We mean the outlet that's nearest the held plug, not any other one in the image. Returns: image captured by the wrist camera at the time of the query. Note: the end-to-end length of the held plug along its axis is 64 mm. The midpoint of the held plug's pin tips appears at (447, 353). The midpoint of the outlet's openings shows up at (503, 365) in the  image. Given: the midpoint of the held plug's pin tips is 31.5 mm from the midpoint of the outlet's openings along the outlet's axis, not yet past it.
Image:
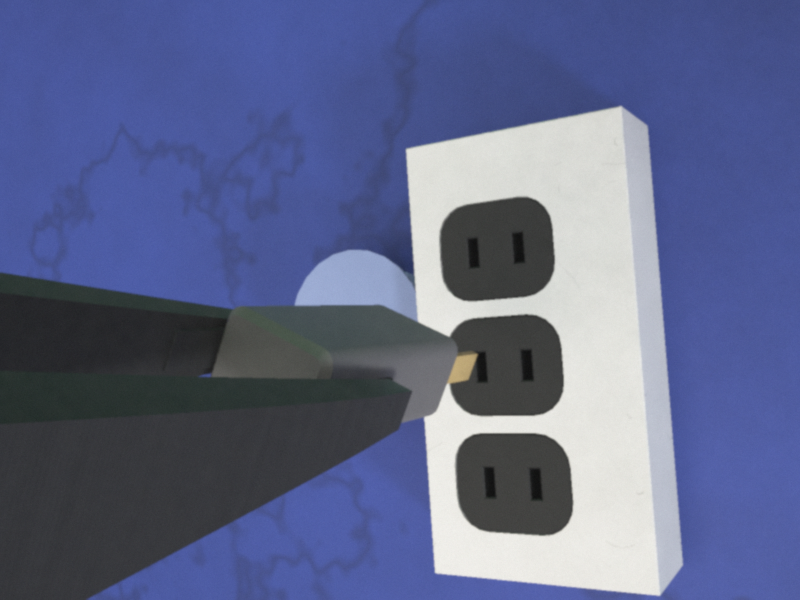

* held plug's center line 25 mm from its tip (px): (389, 360)
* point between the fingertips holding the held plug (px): (333, 368)
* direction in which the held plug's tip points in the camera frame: [0.50, 0.00, 0.86]
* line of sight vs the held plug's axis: 27 deg
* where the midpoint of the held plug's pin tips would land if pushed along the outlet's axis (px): (502, 346)
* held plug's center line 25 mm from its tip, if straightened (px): (389, 360)

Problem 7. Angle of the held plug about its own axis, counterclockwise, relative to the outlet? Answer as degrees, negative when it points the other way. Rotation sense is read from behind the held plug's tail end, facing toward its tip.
-26

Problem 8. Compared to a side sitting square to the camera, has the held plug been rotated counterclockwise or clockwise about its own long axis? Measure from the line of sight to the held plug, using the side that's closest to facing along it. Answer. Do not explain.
clockwise
